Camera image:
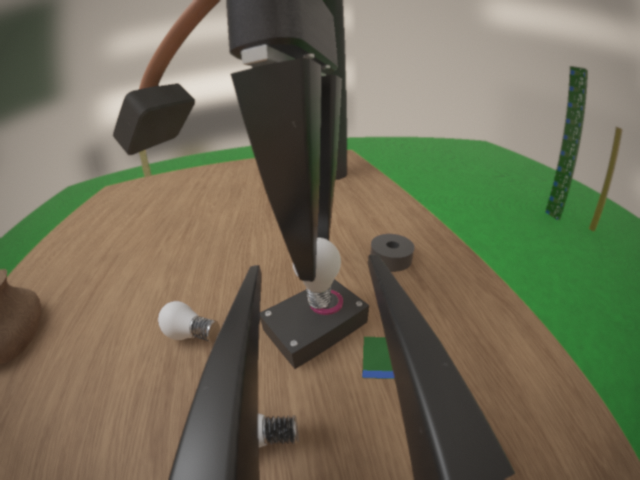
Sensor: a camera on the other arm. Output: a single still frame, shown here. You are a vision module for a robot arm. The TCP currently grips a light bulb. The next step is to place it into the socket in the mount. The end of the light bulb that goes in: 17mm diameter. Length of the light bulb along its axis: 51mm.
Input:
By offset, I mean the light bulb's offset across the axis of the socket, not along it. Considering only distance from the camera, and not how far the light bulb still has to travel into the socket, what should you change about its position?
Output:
Move it farther from the camera
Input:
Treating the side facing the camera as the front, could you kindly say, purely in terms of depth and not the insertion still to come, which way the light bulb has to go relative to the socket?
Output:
Toward the back
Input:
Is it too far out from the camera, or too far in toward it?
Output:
Too far in toward the camera, 2.2 mm.
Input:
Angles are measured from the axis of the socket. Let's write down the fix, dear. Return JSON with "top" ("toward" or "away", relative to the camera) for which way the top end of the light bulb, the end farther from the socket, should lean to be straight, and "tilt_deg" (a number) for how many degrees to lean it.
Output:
{"top": "away", "tilt_deg": 3}
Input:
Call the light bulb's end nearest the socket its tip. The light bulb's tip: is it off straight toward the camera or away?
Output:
Away, by 3°.
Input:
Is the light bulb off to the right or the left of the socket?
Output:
It's off to the left.
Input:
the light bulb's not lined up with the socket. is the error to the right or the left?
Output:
to the left
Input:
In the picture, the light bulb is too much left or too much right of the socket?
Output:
Too much left
